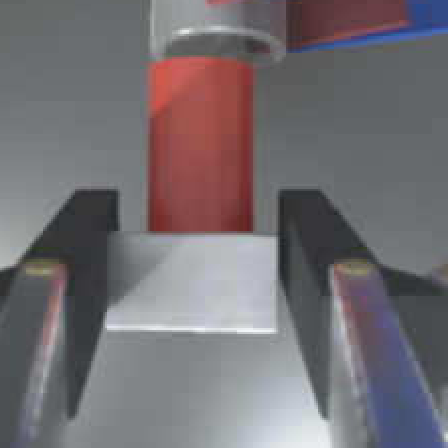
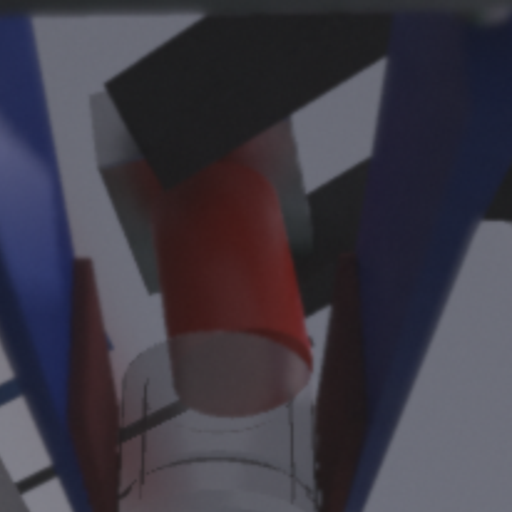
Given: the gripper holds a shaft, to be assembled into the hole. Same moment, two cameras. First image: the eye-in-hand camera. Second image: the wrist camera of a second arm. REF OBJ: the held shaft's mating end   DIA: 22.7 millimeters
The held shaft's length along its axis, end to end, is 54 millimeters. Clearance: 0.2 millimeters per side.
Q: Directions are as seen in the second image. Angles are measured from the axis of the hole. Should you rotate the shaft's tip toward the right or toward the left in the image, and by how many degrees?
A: Toward the left, 7.8°

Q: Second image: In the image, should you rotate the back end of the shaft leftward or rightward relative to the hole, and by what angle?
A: Rightward, 7.8°

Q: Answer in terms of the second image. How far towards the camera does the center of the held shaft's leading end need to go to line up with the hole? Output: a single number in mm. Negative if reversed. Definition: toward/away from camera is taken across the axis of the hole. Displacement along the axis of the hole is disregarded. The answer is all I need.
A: 2.5

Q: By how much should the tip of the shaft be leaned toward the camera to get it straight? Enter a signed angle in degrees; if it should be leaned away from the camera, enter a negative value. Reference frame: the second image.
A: -2.8°

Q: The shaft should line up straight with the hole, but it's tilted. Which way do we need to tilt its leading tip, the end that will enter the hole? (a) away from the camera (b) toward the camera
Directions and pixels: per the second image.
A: a
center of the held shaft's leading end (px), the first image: (201, 67)
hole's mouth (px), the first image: (218, 54)
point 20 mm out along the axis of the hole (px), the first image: (218, 142)
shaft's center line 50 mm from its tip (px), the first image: (200, 302)
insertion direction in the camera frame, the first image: [0.00, -0.96, 0.26]
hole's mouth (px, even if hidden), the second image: (217, 388)
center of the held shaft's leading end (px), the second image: (243, 375)
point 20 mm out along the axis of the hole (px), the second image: (218, 286)
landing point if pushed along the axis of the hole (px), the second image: (243, 397)
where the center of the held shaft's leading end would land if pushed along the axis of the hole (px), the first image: (201, 49)
